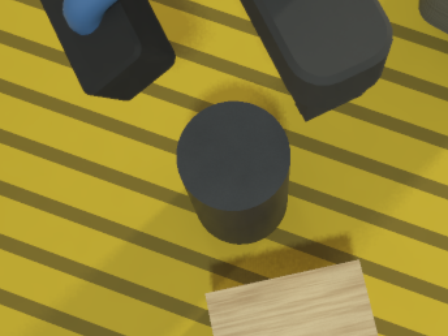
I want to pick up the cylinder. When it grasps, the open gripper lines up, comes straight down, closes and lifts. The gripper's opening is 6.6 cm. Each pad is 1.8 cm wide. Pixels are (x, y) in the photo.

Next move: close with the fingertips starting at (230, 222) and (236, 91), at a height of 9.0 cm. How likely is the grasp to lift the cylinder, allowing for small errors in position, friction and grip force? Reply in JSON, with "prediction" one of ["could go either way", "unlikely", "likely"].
{"prediction": "could go either way"}
